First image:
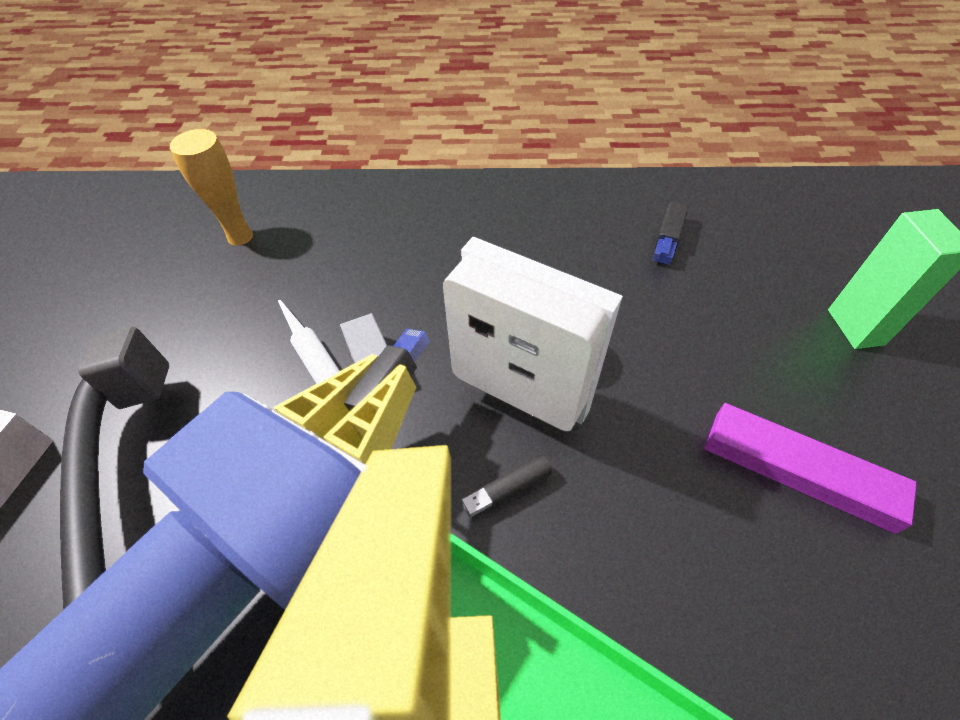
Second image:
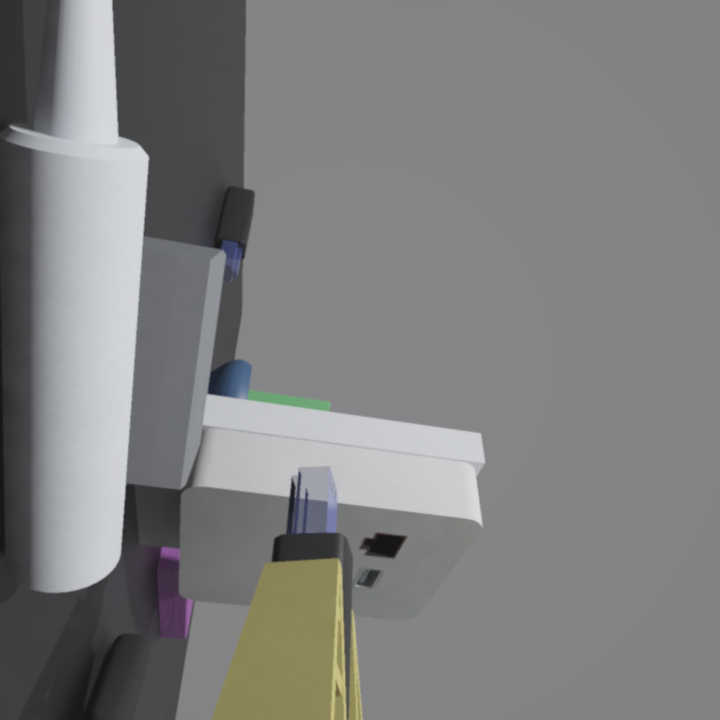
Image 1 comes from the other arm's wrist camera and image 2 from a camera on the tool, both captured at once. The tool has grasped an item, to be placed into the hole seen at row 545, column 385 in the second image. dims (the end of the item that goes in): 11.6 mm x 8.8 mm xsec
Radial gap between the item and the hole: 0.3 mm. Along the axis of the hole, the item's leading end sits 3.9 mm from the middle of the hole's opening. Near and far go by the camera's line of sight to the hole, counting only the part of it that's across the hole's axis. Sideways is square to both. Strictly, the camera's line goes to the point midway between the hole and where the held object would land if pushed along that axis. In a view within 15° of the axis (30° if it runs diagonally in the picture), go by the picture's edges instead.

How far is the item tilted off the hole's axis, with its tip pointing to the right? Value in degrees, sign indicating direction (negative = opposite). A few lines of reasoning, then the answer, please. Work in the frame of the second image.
Tip at (318, 479)
10 mm back along its center line: (316, 522)
If it were straight, that would be at (316, 521)
The difference has a component of 0.4 px to the left
At about 4.86 px/mm, that's 0.4 / 4.86 = 0.1 mm
Its tail end leans asin(0.1 / 10) = 1° that way, so its tip points to the right
Answer: 1

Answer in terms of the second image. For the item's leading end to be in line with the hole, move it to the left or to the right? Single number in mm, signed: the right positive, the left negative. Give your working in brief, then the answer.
Tip at (318, 479), hole at (385, 545)
Gap along the axis ≈ 3.9 mm
Pushed straight in, it lands at (319, 464)
Its miss has a component of 66.6 px to the left
Scale that way ≈ 4.13 px/mm
Offset = 66.6 / 4.13 = 16.1 mm
Answer: 16.1

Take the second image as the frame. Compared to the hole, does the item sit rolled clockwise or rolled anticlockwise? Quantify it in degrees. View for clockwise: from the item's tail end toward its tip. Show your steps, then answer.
Across its tip, its midline runs from (298, 480) to (339, 478)
Matched to the hole, that would run from (298, 476) to (338, 481)
So it's rolled about 19° anticlockwise
Answer: 19° anticlockwise

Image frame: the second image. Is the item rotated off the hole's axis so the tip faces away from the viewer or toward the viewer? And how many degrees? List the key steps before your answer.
Tip at (318, 479)
10 mm back along its center line: (316, 522)
If it were straight, that would be at (316, 521)
The difference has a component of 1.5 px away from the viewer
At about 2.38 px/mm, that's 1.5 / 2.38 = 0.6 mm
Its tail end leans asin(0.6 / 10) = 3° that way, so its tip points toward the viewer
Answer: 3° toward

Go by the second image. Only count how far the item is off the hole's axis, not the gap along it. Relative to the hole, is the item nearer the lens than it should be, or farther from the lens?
Nearer

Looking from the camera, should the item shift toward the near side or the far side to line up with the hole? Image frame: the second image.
Far side
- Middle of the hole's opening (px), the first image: (481, 326)
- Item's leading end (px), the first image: (418, 334)
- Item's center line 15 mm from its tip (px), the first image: (402, 356)
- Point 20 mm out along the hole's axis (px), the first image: (457, 357)
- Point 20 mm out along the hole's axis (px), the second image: (387, 622)
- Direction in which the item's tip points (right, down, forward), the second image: [0.02, -0.78, 0.62]
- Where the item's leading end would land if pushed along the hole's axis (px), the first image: (422, 329)
